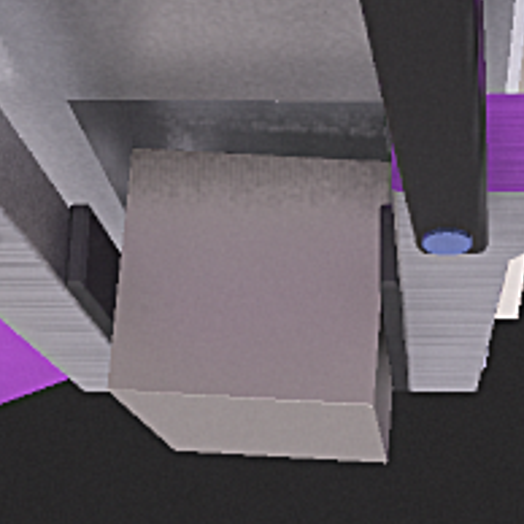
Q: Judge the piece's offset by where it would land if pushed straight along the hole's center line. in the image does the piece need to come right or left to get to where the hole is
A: left
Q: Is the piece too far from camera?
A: No
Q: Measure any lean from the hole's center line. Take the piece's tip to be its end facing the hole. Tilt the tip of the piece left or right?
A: Left
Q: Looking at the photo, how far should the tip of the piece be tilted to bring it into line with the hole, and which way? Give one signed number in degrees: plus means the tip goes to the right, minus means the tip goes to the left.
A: -2°
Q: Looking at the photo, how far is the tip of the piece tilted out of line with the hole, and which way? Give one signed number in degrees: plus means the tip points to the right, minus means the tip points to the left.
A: 2°
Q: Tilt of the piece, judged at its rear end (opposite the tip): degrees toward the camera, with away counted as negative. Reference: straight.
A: -7°
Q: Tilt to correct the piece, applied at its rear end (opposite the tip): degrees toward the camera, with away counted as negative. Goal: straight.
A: 7°
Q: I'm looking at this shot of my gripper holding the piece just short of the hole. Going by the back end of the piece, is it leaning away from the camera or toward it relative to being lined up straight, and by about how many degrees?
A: Away from the camera, 7°
